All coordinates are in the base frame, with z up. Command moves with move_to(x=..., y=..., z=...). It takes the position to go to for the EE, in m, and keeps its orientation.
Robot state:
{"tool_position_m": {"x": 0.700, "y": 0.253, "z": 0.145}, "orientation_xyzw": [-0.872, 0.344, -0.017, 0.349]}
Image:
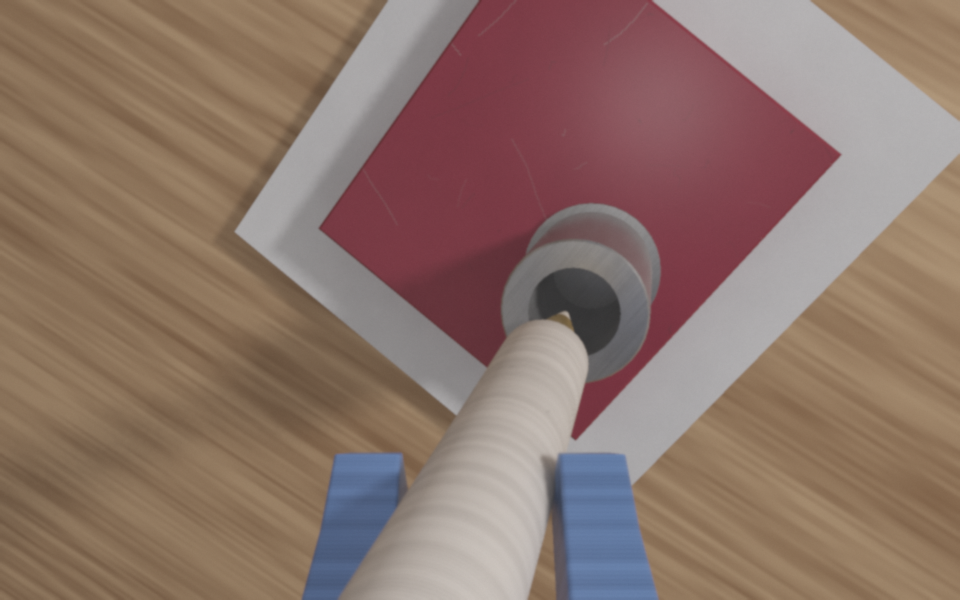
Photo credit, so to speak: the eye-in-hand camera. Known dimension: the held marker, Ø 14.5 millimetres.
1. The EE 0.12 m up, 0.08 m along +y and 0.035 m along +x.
move_to(x=0.735, y=0.333, z=0.265)
